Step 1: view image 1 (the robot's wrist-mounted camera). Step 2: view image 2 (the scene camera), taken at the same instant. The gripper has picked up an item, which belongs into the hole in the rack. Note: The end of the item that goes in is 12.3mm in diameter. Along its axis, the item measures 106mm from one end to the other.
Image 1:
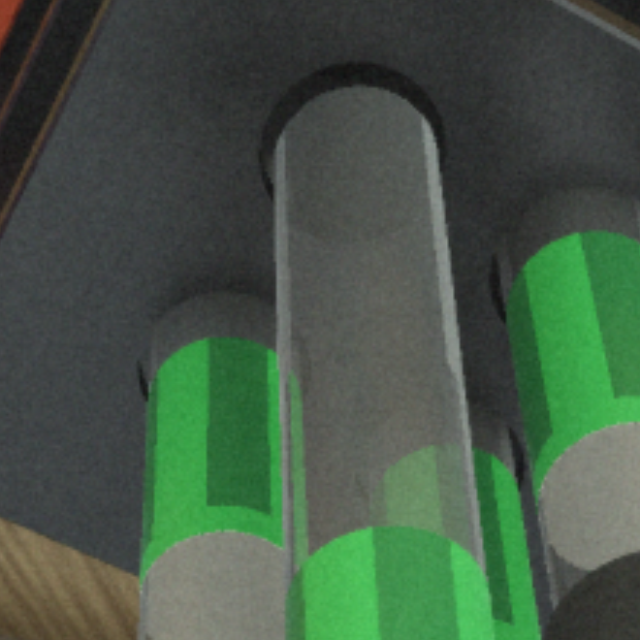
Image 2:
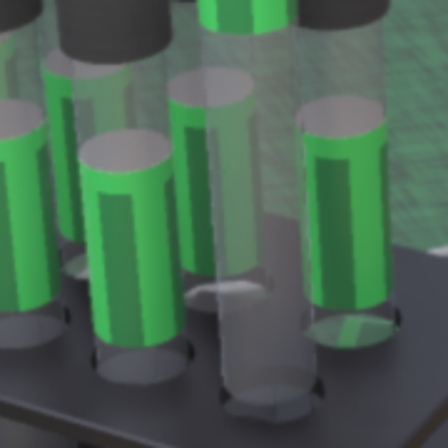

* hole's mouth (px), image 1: (352, 155)
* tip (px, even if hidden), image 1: (354, 158)
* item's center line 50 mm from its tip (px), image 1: (384, 583)
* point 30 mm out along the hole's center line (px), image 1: (369, 364)
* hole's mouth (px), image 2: (272, 393)
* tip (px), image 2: (270, 385)
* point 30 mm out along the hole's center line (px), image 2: (259, 193)
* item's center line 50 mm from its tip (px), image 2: (249, 33)
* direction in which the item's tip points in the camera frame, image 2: [0.05, 0.94, 0.34]
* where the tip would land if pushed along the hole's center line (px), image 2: (271, 395)
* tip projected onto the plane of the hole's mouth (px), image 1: (353, 147)
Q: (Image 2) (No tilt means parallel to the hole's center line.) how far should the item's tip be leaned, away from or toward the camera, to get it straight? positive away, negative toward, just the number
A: +3°
